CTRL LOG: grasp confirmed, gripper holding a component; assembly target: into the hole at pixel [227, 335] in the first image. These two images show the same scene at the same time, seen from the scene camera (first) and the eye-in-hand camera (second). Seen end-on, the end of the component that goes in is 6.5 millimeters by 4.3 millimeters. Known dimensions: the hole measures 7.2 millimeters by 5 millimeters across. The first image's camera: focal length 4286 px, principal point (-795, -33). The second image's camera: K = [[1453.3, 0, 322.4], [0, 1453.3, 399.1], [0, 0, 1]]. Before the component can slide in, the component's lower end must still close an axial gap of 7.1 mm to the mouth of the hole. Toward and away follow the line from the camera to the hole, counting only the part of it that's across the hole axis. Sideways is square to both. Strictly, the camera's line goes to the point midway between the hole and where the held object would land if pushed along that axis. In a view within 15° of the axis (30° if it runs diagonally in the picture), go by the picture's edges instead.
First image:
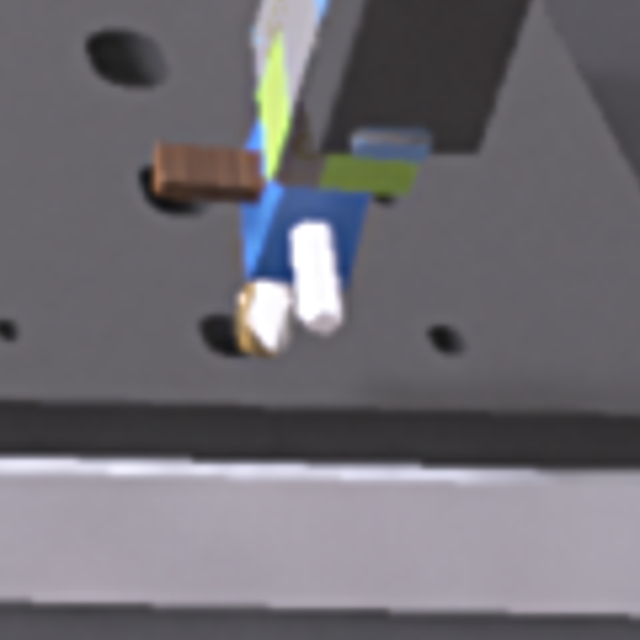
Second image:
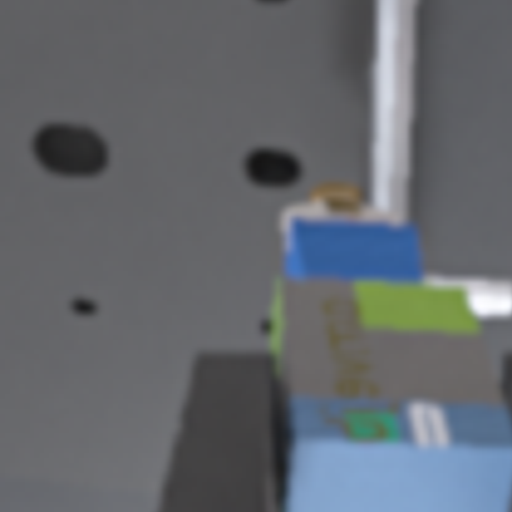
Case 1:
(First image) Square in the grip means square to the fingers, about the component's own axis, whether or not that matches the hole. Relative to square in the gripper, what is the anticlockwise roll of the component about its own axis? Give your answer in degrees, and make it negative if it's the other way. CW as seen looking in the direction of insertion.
-5.8
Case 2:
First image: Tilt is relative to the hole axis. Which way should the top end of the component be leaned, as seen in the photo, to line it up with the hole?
Left
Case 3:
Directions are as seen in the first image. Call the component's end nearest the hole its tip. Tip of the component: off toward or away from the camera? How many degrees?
Away, 15.6°
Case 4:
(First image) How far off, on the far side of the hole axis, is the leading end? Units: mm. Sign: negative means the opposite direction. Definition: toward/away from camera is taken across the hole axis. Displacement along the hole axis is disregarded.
-8.8
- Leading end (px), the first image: (259, 331)
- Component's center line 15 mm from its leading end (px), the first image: (291, 231)
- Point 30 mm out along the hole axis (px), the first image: (277, 78)
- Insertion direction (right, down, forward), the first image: [-0.04, 0.86, 0.51]
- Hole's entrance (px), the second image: (272, 168)
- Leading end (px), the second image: (336, 199)
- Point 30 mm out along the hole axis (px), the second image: (206, 279)
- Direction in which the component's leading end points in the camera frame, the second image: [-0.08, -0.54, 0.84]
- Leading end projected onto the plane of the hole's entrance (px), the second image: (347, 175)
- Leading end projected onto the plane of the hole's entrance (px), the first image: (247, 391)
